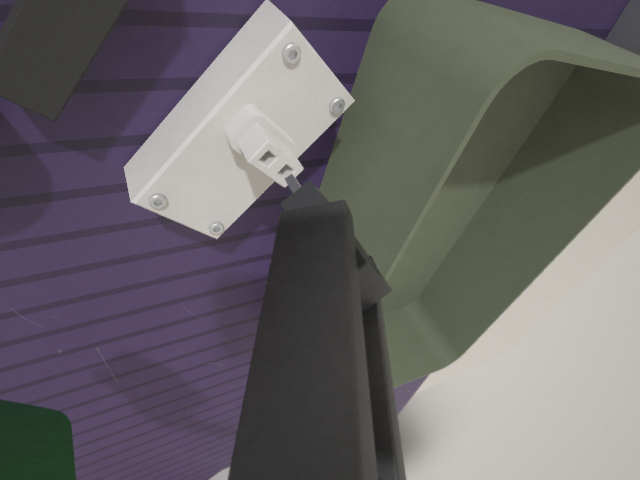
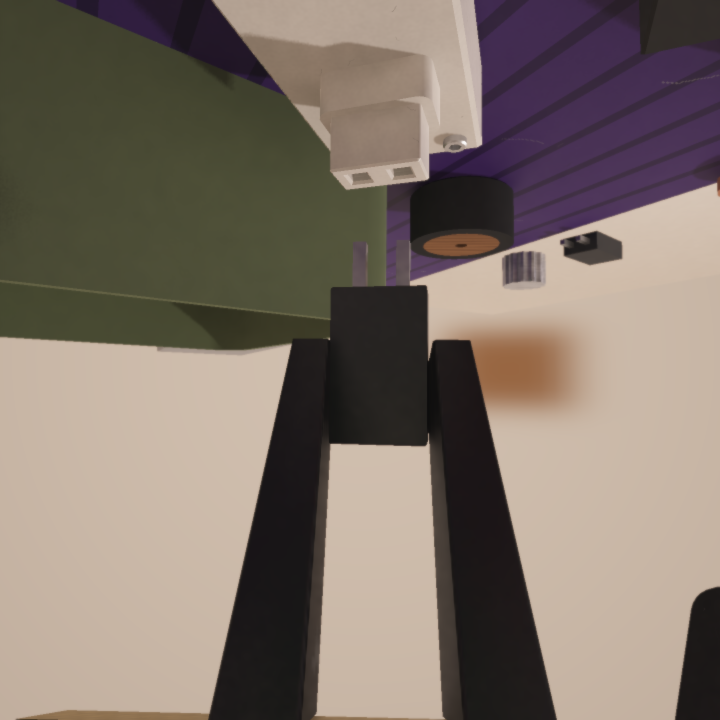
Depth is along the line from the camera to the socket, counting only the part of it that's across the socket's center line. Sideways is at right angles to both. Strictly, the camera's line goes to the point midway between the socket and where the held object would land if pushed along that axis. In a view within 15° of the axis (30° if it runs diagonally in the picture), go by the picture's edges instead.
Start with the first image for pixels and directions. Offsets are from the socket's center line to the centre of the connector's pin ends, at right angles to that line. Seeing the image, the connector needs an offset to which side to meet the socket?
The left

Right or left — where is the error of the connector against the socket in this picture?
Right

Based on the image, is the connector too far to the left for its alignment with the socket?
No

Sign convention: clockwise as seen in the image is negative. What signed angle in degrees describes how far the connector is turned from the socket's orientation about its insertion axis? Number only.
-8

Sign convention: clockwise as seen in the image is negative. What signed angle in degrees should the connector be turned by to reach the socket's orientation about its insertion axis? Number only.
8

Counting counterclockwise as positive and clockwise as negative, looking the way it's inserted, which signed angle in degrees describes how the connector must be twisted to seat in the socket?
8°

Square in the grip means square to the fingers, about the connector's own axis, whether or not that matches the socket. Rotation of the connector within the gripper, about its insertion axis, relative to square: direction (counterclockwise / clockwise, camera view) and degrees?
counterclockwise, 8°

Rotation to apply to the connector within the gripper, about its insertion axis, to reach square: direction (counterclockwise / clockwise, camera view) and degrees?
clockwise, 8°

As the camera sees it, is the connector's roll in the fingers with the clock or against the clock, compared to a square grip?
against the clock
